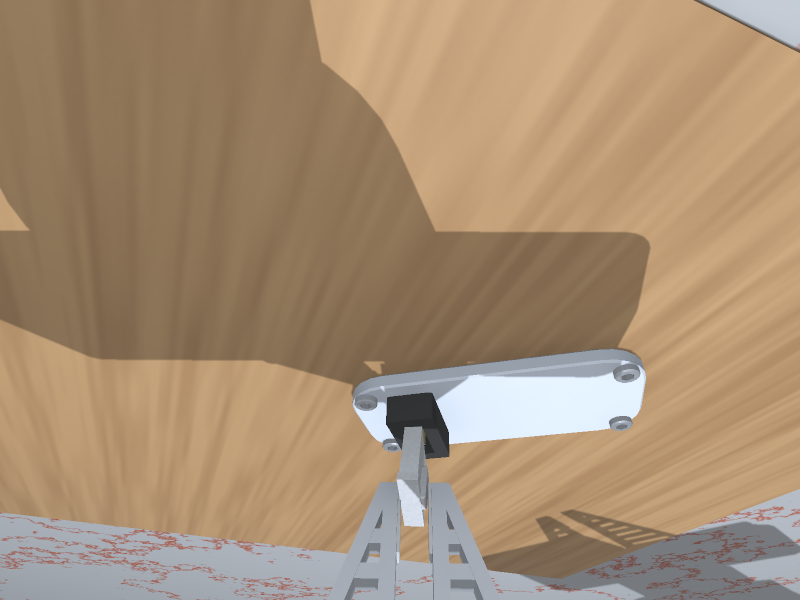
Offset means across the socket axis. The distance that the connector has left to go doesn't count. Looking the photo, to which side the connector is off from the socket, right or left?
Left

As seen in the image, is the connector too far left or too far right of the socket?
Too far left

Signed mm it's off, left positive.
1 mm

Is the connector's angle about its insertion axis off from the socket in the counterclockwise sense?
No.

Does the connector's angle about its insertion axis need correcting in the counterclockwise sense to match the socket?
Yes.

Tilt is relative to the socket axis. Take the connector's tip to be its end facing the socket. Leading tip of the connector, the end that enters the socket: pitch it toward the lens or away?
Toward the lens

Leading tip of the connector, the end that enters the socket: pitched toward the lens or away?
Away

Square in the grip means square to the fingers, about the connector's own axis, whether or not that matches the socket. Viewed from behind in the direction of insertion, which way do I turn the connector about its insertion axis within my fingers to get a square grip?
Clockwise

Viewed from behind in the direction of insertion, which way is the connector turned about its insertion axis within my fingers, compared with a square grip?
Anticlockwise

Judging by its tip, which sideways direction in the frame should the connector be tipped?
Left

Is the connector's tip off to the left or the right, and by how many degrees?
The right, 4°

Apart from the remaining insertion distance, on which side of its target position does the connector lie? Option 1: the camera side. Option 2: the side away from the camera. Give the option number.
1

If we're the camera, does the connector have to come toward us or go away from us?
away from us

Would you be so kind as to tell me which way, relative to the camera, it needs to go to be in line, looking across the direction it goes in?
Away from the camera
